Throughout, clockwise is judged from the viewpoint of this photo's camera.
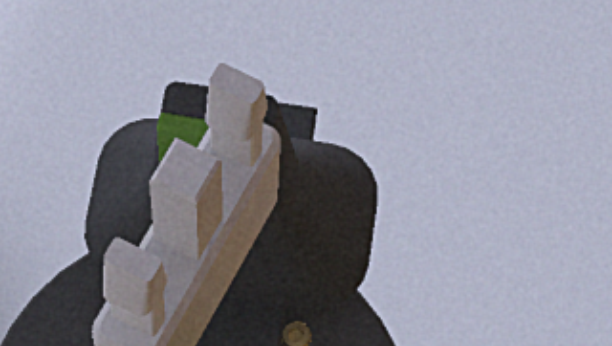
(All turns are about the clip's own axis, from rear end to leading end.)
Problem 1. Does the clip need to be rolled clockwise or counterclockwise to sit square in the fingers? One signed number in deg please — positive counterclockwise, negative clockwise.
19
